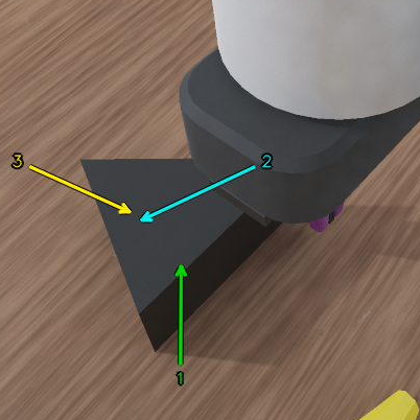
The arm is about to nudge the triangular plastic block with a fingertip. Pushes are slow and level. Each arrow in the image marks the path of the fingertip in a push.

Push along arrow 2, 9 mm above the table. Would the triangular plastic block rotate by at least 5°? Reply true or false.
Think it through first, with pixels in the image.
The push goes from [254, 167] to [142, 219].
In the image, it goes mostly left.
The center of mass is at [181, 228]. Projected to the push's height, it's at [183, 238].
The push's line passes above the center of mass.
Pushing left, above the center of mass, turns it counterclockwise.
Answer: true
